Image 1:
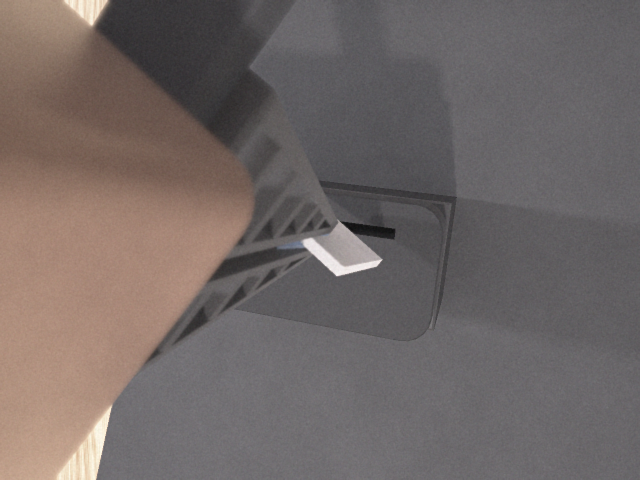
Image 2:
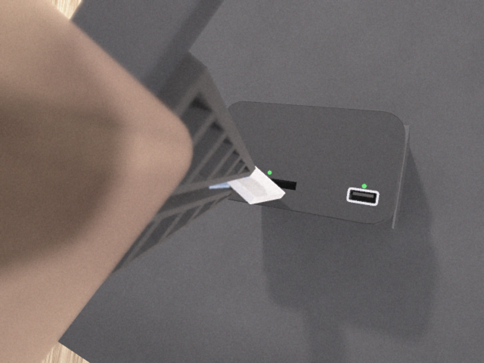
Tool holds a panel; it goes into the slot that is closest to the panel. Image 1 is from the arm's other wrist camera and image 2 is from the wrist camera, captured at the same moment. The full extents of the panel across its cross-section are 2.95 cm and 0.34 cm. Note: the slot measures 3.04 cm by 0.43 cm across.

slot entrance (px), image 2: (268,181)
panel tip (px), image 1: (350,236)
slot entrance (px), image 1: (357,228)
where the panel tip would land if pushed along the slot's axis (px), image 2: (268,178)
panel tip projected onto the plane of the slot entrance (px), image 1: (356,233)
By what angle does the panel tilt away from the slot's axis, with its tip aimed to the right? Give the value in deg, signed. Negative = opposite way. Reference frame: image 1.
3
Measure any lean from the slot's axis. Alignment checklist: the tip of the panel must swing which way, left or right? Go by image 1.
left
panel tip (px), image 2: (261,175)
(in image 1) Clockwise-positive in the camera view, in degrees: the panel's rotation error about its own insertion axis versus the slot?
32°
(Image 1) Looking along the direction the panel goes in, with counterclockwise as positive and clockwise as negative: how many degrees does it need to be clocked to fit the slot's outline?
32°
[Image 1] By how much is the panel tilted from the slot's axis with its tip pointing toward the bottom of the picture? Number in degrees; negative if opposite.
6
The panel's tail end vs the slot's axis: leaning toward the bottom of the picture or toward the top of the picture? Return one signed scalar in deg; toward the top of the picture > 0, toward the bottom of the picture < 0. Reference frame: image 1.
6
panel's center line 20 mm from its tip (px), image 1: (334,237)
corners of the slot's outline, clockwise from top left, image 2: (242,173), (296,182), (295,190), (241,181)
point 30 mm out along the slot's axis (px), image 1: (338,237)
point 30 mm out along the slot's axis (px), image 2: (247,175)
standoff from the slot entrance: 11.3 mm
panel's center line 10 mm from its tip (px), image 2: (255,175)
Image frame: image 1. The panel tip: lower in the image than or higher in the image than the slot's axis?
lower
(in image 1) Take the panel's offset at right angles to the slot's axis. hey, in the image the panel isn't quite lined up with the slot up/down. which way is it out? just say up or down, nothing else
down
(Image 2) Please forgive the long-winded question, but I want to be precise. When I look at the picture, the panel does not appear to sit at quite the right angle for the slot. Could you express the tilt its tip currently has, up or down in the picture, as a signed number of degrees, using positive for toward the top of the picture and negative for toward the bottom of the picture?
+5°
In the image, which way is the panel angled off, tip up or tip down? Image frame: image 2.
Tip up
